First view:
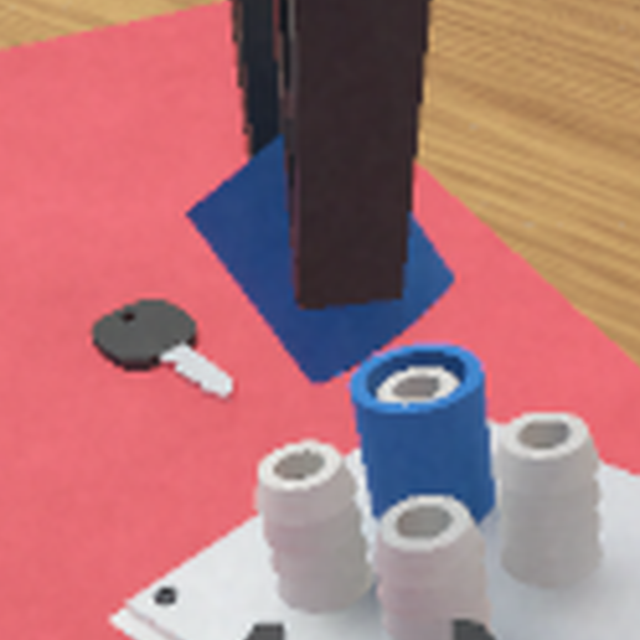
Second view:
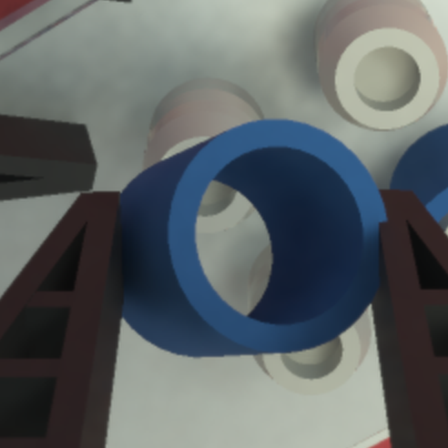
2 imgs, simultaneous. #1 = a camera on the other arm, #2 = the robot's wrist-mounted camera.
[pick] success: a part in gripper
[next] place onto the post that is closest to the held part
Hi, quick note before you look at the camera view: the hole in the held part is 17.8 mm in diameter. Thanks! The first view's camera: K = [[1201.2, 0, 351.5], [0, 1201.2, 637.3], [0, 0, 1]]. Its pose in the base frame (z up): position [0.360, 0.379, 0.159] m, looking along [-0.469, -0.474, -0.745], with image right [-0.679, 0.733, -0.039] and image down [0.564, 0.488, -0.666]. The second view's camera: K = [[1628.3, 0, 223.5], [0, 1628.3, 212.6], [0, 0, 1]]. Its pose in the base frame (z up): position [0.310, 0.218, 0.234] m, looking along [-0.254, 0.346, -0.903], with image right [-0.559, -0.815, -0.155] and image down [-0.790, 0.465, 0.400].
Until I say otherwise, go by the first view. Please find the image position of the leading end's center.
(382, 330)
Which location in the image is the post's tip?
(423, 522)
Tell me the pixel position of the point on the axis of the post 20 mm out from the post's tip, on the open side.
(406, 405)
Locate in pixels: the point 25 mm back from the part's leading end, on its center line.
(265, 165)
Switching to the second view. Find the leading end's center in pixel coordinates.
(199, 255)
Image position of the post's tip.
(204, 185)
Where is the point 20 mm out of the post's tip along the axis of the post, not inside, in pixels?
(201, 235)
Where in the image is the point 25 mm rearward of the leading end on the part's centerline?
(275, 236)
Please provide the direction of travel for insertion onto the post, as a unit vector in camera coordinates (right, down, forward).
[0.01, -0.32, 0.95]
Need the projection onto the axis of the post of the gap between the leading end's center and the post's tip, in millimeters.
31.7 mm
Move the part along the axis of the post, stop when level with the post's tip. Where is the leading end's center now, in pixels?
(205, 172)
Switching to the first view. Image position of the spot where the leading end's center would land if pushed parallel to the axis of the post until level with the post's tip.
(412, 524)
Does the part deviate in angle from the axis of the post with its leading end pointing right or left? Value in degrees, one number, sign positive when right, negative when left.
+27
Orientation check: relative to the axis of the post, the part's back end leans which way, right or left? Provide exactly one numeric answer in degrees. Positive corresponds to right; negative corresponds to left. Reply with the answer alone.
-27
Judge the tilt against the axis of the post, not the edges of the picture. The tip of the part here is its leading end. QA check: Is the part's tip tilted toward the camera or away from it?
The tip is tilted 17° toward the camera.
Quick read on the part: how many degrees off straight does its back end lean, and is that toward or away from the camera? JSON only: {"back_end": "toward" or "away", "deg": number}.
{"back_end": "away", "deg": 17}
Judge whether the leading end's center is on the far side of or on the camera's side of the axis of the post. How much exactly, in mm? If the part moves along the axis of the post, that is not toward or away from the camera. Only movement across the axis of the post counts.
Camera's side, 0.2 mm
